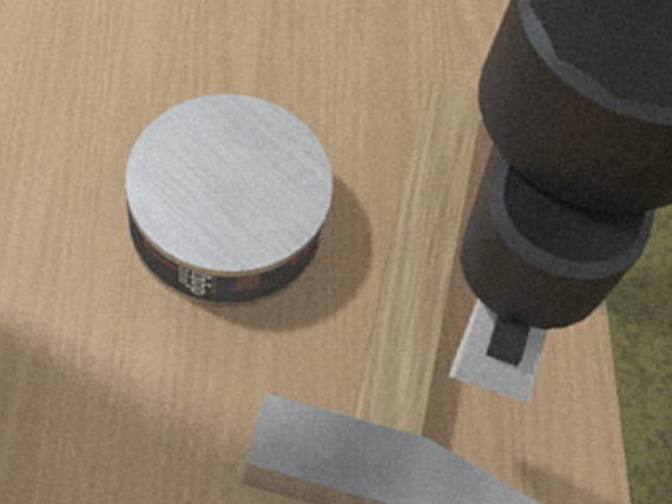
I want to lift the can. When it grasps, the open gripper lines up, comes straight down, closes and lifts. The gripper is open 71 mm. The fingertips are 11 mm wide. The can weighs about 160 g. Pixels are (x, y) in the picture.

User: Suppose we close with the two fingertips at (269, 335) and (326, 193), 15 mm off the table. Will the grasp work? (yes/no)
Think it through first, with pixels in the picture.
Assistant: Way in: a finger hits the can at (330, 168).
Answer: no
